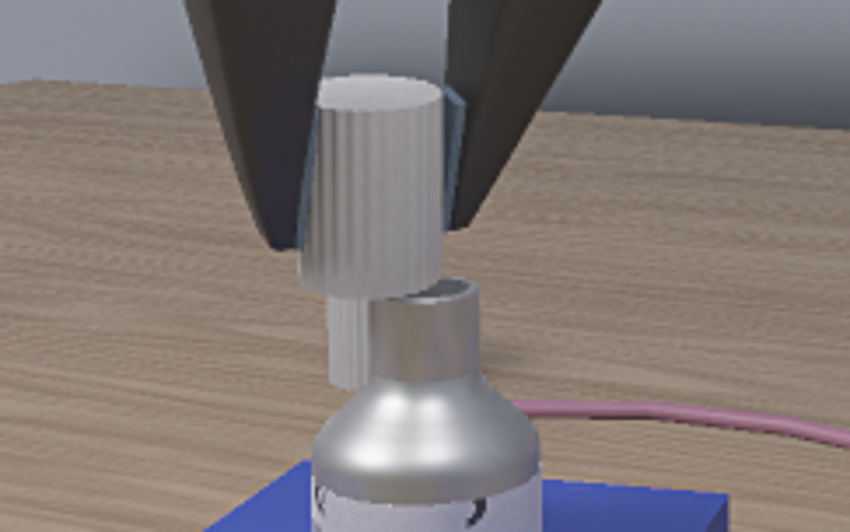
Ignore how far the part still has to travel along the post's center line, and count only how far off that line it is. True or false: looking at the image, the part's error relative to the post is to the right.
False
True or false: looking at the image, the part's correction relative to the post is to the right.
True
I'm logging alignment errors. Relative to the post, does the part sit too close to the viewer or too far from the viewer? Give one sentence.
It sits too close to the viewer.
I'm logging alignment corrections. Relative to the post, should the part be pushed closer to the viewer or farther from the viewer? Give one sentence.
It should be pushed farther from the viewer.
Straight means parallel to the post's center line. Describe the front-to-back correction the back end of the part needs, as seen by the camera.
Leaning away from the camera
